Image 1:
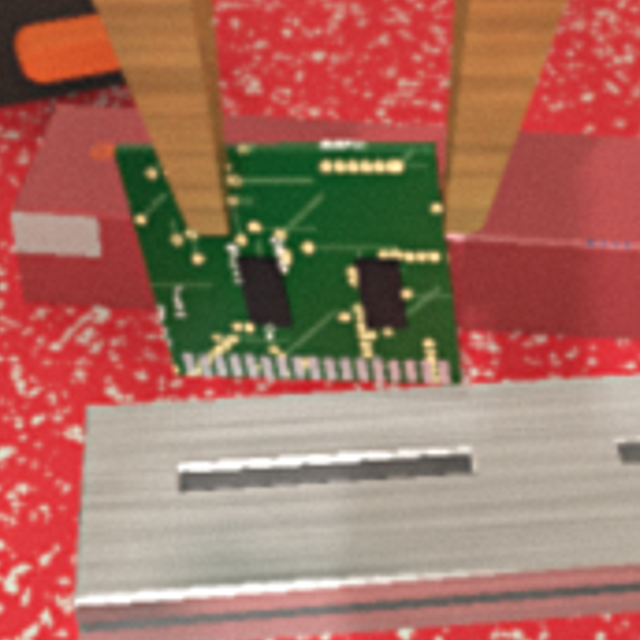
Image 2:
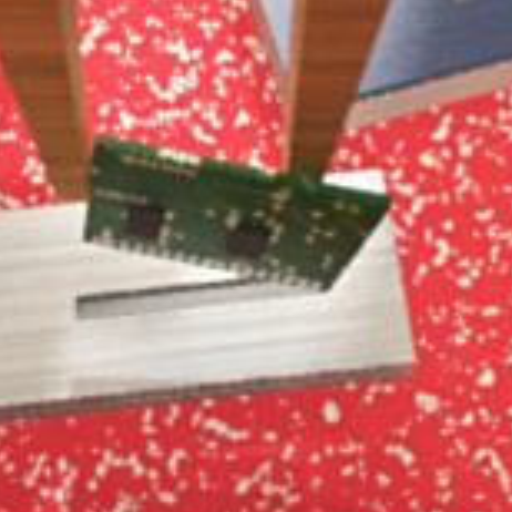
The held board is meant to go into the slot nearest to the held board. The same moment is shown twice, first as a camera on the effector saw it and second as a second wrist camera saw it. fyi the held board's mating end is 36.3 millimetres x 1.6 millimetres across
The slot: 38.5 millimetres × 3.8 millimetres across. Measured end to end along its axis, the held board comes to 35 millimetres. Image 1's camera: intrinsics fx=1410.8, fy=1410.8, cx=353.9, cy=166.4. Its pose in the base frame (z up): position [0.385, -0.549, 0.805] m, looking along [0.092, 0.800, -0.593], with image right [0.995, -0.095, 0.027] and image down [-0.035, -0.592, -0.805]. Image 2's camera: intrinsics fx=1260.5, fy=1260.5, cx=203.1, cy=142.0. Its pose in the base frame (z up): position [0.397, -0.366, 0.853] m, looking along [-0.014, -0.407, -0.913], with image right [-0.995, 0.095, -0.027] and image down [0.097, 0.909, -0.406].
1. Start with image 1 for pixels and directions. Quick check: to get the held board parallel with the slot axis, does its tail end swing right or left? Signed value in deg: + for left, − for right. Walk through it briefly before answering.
Leading end at [317, 376]
30 mm back along its center line: [278, 184]
If it were straight, that would be at [319, 183]
The difference has a component of 41.2 px left
At about 8.98 px/mm, that's 41.2 / 8.98 = 4.6 mm
Its tail end leans asin(4.6 / 30) = 9° that way, so its leading end points right
So: -9
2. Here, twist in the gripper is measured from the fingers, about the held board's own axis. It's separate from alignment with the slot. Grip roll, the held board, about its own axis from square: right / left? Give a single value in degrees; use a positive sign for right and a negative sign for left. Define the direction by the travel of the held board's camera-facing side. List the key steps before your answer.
Across its leading end, its midline runs from [177, 371] to [462, 381]
Square in the fingers, that would run from [173, 389] to [463, 362]
So it's rolled about 10° left
So: -10
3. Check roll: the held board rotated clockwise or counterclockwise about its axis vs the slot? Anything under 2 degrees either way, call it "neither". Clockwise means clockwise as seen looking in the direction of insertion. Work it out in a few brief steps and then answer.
Across its leading end, its midline runs from [177, 371] to [462, 381]
Matched to the slot, that would run from [172, 400] to [461, 352]
So it's rolled about 16° clockwise
So: Clockwise
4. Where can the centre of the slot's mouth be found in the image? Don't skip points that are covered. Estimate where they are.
[327, 470]
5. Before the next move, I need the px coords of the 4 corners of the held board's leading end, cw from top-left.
[179, 367], [463, 376], [461, 385], [176, 376]
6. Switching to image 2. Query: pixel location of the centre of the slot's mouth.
[199, 294]
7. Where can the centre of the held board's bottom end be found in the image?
[206, 263]
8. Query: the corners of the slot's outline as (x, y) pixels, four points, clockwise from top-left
[76, 296], [319, 269], [323, 292], [77, 319]
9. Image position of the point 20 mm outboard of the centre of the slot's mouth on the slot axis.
[195, 252]
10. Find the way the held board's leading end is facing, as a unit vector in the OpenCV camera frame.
[-0.13, 0.40, 0.91]
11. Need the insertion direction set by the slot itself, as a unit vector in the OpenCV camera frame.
[0.03, 0.41, 0.91]
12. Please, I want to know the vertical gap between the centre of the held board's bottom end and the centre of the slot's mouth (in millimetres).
16.6 mm
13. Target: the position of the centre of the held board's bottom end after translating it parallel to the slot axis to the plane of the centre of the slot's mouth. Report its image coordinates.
[209, 296]
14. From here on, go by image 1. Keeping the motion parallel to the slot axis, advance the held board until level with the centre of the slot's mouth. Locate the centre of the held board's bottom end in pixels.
[315, 467]
